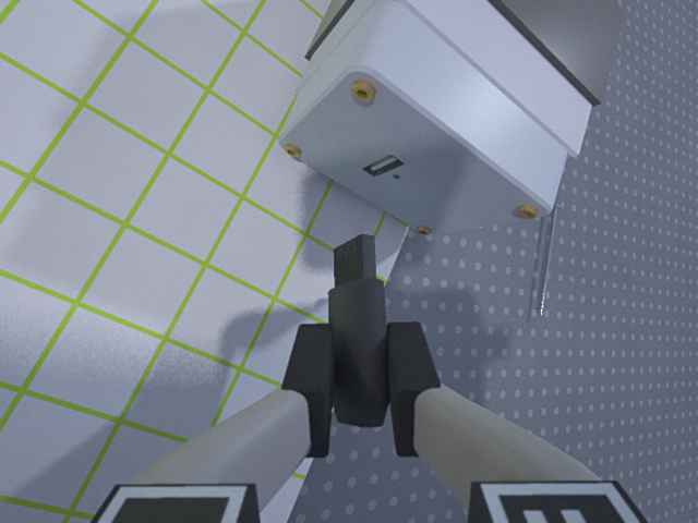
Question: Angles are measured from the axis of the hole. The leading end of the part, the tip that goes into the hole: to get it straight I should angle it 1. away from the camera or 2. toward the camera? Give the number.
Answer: 2

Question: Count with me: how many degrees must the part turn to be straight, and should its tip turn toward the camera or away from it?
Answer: 2 degrees, toward the camera.

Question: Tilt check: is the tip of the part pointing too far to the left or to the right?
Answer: left

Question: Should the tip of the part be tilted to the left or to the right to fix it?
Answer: The tip should be tilted to the right.
